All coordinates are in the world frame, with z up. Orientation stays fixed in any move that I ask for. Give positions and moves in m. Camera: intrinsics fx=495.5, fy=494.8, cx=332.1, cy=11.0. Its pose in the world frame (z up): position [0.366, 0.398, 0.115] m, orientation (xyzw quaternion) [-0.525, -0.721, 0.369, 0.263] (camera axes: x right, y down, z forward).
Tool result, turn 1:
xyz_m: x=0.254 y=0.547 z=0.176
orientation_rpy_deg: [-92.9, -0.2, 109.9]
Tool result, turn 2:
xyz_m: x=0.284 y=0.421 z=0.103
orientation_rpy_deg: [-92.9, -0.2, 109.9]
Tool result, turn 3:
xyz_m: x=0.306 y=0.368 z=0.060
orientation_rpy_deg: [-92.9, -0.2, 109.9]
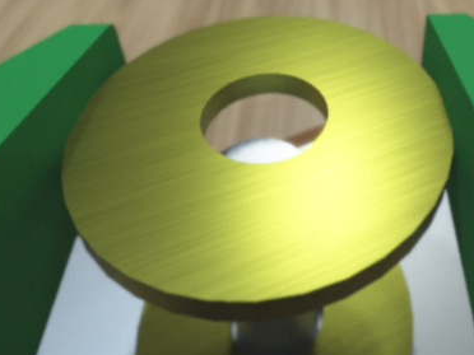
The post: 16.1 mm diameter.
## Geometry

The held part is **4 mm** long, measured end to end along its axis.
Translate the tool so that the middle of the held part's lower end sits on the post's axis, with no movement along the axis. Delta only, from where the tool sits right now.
x=0.005 y=0.000 z=0.000
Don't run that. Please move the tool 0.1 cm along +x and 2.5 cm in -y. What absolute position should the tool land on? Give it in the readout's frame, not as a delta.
x=0.307 y=0.343 z=0.060
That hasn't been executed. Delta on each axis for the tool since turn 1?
x=0.052 y=-0.179 z=-0.116
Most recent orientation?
[-92.9, -0.2, 109.9]
